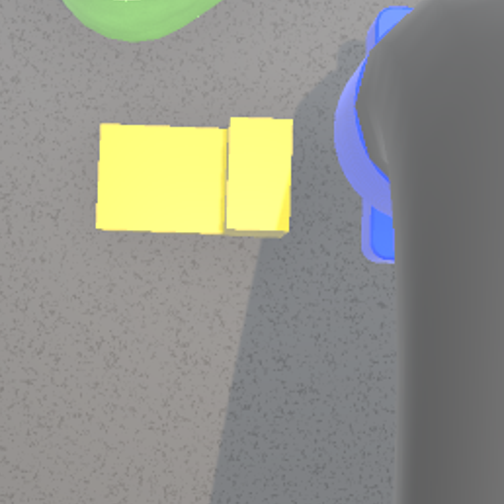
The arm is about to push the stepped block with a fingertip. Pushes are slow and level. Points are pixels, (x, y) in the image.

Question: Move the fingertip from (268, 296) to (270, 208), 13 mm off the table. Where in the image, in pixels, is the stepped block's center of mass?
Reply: (221, 179)

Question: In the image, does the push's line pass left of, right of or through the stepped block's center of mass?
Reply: Right of it

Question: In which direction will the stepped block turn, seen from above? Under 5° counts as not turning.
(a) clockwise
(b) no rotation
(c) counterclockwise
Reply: c
